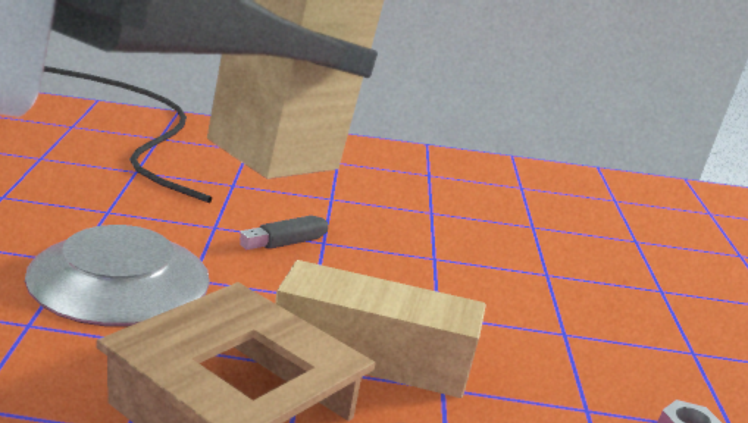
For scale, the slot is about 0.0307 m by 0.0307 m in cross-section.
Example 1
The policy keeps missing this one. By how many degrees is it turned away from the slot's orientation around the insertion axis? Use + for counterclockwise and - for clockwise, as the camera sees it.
-5°
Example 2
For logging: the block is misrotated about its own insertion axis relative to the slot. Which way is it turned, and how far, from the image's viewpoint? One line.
clockwise 5 degrees
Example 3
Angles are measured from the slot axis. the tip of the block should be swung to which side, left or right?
right
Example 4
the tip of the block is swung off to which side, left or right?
left
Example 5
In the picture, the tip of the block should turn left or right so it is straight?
right
